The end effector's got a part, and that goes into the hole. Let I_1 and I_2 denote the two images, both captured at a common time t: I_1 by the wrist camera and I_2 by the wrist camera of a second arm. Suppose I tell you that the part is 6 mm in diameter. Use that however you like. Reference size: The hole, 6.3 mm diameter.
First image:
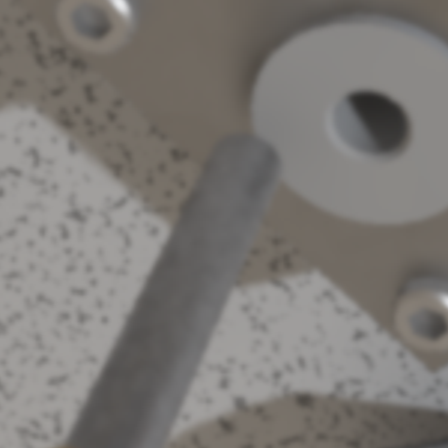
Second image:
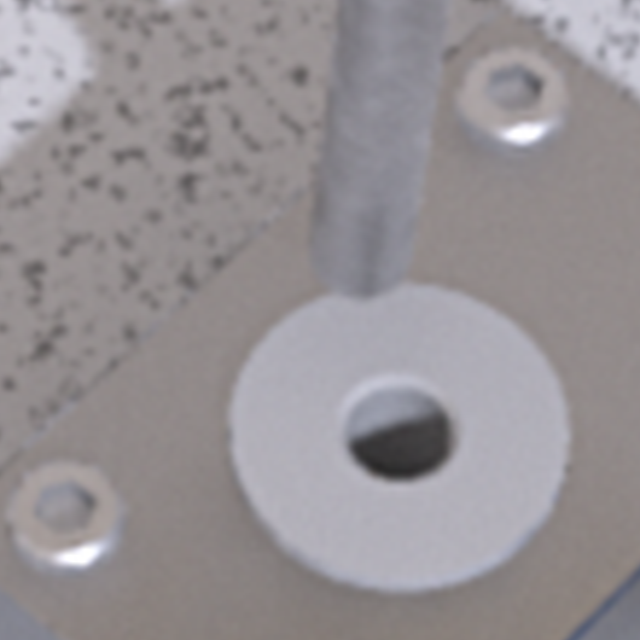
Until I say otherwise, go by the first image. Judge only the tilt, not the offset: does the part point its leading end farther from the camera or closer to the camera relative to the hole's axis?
farther
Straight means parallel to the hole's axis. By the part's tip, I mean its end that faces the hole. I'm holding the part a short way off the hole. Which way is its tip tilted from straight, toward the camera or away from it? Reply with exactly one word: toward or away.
away
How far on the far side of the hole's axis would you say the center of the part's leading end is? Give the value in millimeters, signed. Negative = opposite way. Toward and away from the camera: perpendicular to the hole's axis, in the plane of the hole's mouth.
4.9
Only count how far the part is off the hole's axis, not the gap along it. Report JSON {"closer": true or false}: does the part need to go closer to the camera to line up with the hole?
{"closer": true}
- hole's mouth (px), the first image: (368, 126)
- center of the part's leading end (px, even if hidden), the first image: (247, 161)
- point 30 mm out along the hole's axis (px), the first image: (280, 383)
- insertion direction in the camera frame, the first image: [0.21, -0.46, 0.86]
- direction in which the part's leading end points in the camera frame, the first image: [0.22, -0.43, 0.88]
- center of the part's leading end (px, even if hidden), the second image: (359, 258)
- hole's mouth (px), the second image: (398, 428)
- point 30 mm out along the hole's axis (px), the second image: (422, 150)
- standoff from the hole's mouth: 3.8 mm
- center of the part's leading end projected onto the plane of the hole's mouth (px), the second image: (356, 291)
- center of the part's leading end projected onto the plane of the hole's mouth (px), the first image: (259, 134)
